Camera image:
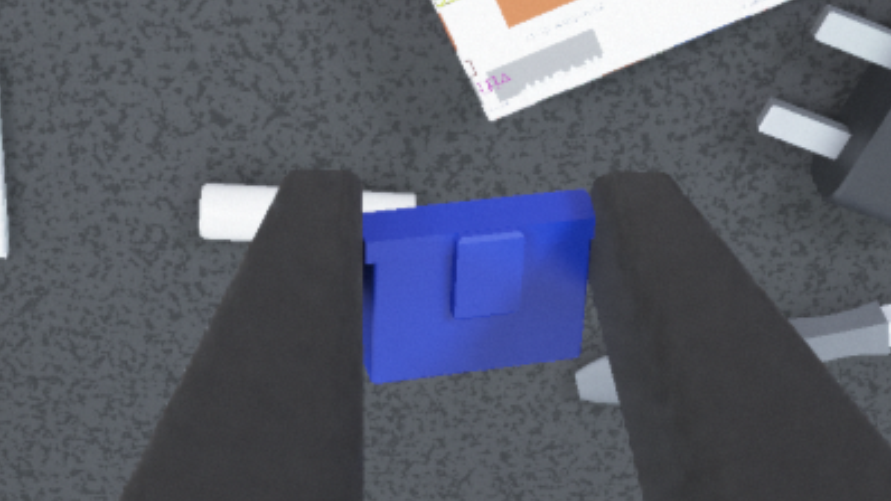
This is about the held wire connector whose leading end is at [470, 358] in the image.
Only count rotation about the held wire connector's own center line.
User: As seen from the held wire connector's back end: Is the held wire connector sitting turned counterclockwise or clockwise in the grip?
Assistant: counterclockwise
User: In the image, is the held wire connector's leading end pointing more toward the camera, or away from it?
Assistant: away
